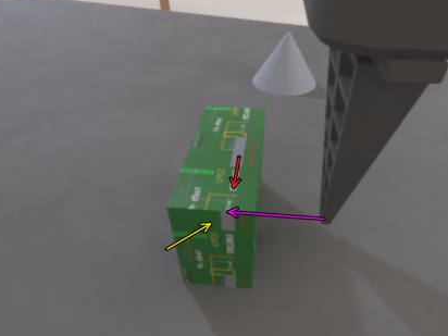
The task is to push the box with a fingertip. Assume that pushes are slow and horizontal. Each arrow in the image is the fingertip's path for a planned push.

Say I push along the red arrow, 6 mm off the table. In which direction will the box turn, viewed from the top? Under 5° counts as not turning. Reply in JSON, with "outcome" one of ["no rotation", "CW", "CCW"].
{"outcome": "no rotation"}
